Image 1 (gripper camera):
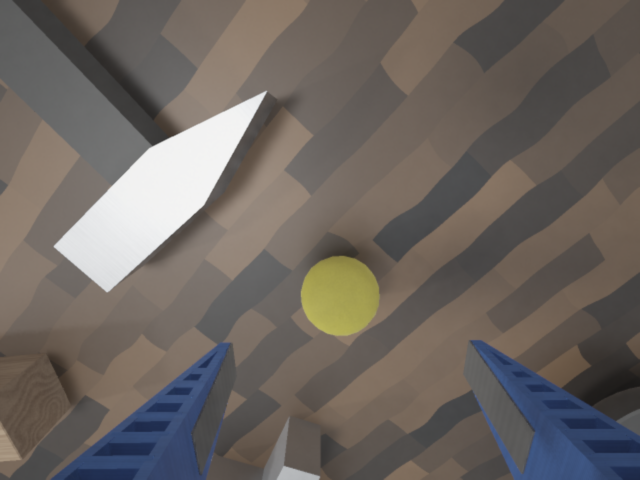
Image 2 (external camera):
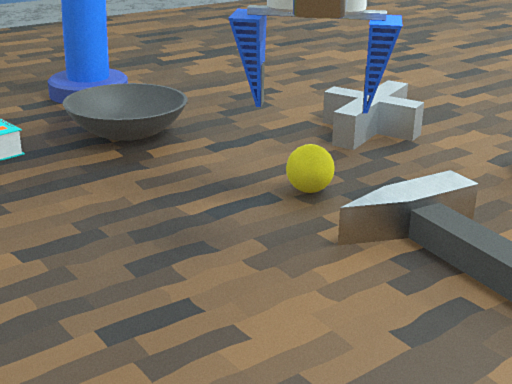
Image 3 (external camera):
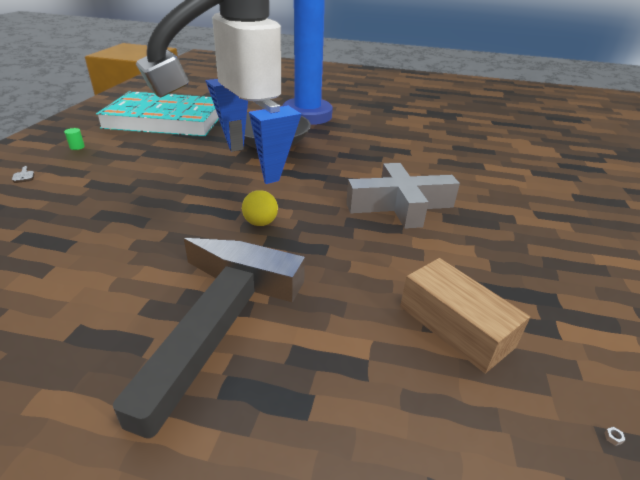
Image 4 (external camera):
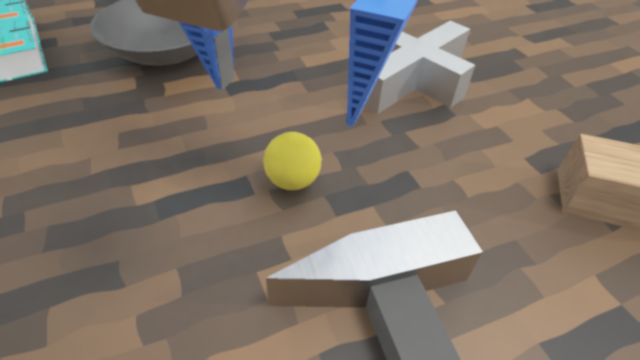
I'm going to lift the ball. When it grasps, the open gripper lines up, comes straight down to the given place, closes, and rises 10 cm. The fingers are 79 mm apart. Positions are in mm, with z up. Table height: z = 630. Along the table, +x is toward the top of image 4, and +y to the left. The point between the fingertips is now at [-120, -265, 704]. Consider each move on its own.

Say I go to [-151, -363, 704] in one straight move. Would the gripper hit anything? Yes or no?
No

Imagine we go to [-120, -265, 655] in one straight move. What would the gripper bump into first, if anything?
Nothing

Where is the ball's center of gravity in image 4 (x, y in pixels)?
[292, 161]

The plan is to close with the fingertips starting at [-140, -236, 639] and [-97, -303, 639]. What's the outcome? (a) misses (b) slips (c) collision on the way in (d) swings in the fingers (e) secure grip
e

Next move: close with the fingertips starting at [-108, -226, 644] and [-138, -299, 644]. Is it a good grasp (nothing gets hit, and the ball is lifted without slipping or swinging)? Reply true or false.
true

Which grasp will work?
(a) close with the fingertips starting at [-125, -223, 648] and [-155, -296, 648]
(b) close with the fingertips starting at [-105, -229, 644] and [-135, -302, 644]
(b)

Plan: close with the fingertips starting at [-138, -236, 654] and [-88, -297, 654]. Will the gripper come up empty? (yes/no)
no
